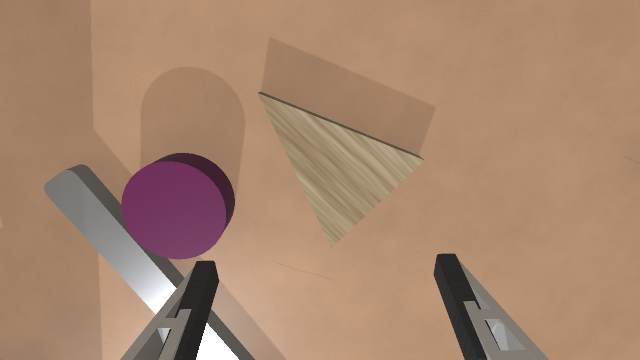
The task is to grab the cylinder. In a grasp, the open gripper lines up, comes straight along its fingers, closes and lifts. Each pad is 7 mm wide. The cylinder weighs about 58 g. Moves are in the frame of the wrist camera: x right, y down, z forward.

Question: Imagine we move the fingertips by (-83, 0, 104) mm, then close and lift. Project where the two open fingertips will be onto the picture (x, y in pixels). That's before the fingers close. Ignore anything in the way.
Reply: (125, 228) and (241, 224)

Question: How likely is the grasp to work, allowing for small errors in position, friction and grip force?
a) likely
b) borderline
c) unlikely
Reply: a
